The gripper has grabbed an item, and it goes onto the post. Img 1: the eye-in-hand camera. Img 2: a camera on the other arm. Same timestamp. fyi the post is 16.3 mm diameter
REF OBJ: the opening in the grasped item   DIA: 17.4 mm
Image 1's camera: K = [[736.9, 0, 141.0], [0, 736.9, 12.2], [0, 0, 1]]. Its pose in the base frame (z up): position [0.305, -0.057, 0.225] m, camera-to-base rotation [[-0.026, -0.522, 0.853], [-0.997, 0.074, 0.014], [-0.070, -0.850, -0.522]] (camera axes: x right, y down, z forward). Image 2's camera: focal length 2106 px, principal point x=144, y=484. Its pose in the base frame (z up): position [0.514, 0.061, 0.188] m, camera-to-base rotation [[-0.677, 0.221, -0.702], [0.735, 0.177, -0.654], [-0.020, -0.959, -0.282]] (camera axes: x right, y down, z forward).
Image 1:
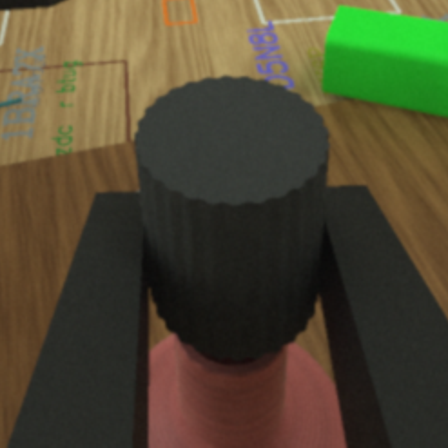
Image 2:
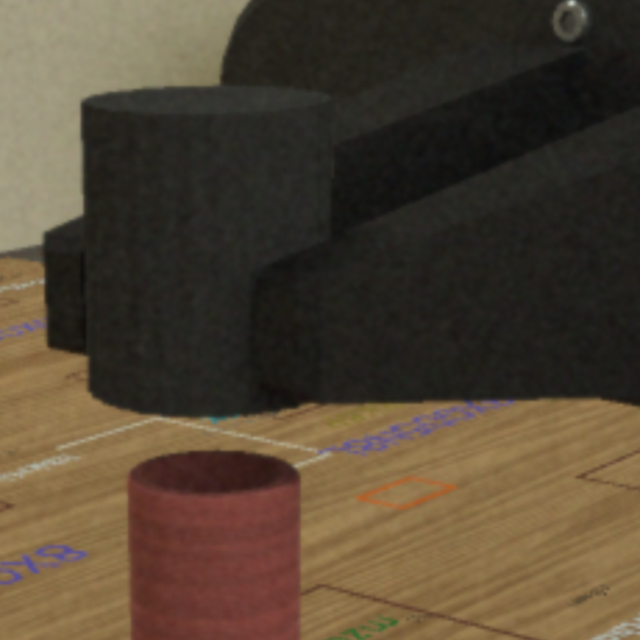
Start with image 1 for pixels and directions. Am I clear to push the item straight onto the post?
Yes. It's lined up and straight, so push it straight on.
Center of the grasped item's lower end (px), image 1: x=233, y=283
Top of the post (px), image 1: x=230, y=321
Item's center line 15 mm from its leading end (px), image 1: x=231, y=204
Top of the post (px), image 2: x=213, y=472
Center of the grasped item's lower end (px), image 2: x=208, y=387
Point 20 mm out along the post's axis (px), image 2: x=210, y=261
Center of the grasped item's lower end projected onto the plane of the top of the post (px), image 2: x=209, y=471
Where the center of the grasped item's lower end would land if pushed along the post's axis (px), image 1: x=233, y=321
